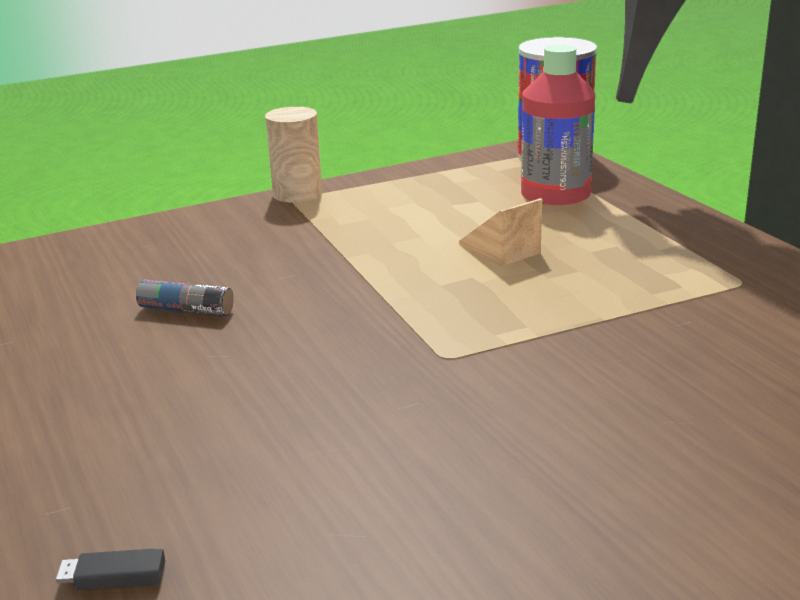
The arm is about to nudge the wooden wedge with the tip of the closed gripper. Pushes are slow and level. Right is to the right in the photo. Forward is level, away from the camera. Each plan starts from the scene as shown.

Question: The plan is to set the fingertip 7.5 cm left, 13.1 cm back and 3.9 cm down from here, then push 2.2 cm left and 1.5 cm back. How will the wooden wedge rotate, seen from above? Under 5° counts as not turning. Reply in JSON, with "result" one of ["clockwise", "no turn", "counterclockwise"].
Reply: {"result": "clockwise"}

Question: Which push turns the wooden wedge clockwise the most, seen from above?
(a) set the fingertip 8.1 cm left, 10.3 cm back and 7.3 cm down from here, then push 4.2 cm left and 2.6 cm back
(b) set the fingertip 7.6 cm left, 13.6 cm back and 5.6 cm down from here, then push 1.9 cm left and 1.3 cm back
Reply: (b)

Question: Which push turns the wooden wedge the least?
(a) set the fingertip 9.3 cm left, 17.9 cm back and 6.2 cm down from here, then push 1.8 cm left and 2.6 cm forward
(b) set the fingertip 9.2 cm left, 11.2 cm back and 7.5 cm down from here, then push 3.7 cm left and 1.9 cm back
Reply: (a)

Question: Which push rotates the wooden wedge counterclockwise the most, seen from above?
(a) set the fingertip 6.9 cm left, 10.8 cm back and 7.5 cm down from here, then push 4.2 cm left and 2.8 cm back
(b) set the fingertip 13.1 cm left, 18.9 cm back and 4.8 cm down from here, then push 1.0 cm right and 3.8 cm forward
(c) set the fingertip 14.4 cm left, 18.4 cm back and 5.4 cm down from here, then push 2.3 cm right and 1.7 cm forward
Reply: (c)

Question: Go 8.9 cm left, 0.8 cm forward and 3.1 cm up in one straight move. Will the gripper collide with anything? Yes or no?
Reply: Yes

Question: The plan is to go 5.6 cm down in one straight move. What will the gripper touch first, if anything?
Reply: Nothing
